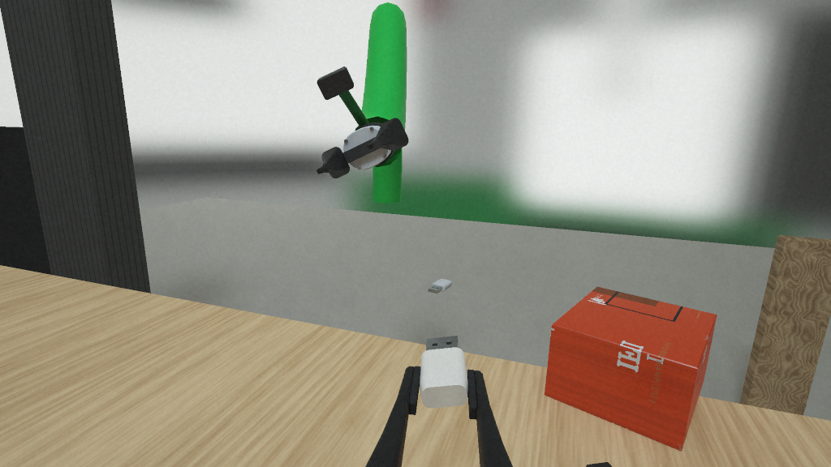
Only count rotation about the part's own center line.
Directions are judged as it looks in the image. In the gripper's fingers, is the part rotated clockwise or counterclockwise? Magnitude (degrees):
Counterclockwise, 9°
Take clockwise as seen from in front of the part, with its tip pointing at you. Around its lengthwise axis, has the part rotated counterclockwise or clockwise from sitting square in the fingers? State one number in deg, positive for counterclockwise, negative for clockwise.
-9
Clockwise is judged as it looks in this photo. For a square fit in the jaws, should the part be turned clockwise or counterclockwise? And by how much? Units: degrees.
Clockwise, 9°
